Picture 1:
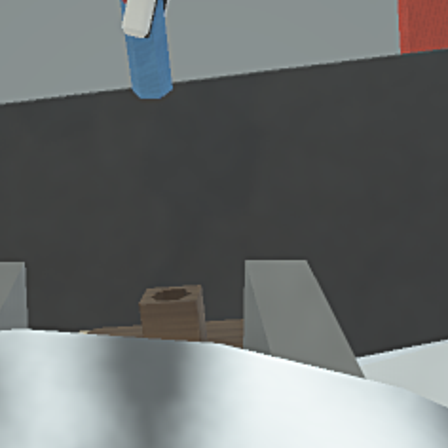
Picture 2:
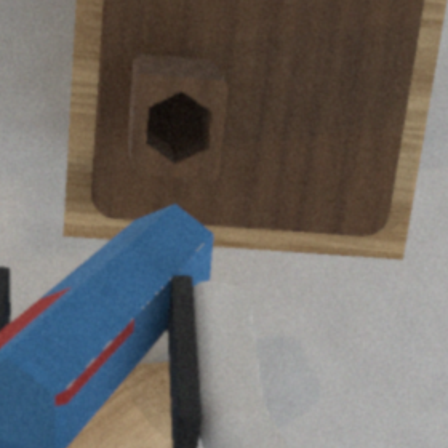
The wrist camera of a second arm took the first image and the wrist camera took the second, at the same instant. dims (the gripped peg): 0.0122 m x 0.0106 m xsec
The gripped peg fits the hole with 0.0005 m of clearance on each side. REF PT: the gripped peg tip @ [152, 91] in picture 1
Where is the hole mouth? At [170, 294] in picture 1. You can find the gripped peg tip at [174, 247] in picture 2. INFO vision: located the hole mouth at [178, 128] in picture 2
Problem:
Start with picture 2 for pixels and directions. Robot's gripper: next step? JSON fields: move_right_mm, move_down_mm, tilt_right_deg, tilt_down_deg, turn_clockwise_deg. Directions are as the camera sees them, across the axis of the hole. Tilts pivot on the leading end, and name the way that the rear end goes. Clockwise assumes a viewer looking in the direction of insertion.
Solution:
{"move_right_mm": 4.6, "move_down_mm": -2.2, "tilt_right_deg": 22, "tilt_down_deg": -1, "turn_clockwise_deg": 1}
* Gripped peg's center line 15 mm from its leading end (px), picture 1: [147, 45]
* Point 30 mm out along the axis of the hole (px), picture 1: [160, 204]
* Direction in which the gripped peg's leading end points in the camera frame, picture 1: [0.08, 0.82, 0.57]
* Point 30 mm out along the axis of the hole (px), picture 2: [190, 165]
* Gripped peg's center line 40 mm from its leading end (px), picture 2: [42, 377]
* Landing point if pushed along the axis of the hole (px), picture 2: [153, 140]
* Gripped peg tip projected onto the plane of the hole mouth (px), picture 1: [176, 298]

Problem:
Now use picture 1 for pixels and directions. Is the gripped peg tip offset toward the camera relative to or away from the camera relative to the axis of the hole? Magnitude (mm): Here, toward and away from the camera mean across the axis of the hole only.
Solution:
Toward, 5 mm

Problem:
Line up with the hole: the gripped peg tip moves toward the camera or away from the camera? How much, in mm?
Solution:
Away, 5 mm

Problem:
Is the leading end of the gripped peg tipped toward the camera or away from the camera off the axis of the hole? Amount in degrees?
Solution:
Away, 21.6°

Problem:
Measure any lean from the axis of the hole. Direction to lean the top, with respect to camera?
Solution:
Away from the camera.
